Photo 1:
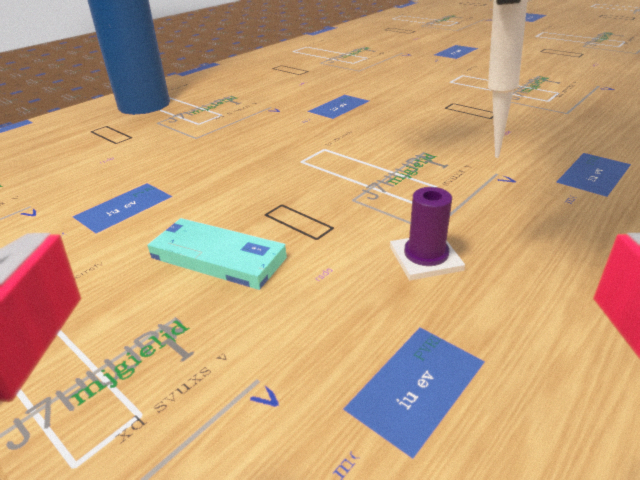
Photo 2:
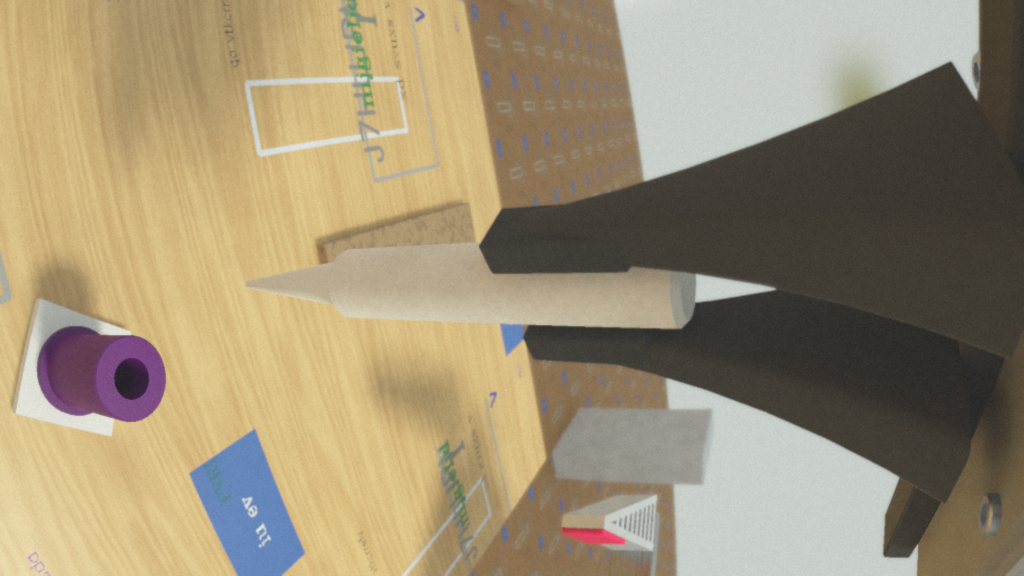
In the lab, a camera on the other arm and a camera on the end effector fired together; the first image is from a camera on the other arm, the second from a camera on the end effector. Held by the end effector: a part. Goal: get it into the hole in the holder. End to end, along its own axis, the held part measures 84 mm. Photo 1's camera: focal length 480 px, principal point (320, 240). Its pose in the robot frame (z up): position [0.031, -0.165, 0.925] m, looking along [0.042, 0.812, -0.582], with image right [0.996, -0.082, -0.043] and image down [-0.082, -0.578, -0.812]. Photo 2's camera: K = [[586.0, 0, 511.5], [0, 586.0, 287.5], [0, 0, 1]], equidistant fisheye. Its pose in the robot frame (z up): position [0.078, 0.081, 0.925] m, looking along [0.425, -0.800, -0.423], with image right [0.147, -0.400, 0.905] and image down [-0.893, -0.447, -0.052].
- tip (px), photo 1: (497, 156)
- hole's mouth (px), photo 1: (432, 195)
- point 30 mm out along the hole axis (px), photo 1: (439, 134)
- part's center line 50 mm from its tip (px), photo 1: (507, 32)
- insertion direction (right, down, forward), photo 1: [0.04, 0.81, 0.58]
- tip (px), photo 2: (248, 284)
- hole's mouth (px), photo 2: (131, 378)
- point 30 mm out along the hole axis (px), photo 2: (211, 389)
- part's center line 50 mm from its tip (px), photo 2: (451, 282)
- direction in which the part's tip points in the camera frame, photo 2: [-0.87, 0.00, 0.49]
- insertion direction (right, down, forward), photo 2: [-0.90, 0.05, 0.42]
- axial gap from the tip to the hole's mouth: 21.0 mm
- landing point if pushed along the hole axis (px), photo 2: (191, 289)
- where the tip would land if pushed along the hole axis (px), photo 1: (489, 199)
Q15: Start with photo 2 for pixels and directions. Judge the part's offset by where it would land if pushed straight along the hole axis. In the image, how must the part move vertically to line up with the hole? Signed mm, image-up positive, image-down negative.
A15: -19.1 mm
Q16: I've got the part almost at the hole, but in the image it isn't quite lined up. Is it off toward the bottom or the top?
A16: top
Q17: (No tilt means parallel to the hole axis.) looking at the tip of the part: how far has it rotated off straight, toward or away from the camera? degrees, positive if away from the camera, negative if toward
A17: +4°
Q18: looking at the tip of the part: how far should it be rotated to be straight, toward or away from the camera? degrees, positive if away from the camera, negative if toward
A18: -4°
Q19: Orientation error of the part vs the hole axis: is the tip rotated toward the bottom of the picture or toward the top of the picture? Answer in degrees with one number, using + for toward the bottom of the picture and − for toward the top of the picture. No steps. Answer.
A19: -3
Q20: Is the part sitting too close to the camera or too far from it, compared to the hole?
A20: Too far
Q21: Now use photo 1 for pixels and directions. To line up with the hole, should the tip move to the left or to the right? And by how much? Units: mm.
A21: left, 24.9 mm
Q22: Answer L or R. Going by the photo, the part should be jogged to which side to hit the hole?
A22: L
